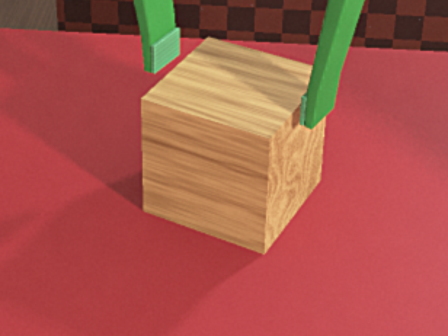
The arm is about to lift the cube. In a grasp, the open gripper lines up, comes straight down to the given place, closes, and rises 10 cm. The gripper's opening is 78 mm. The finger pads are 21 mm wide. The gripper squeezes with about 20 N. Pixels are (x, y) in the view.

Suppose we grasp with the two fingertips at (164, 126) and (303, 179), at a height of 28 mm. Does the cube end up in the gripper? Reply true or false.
true
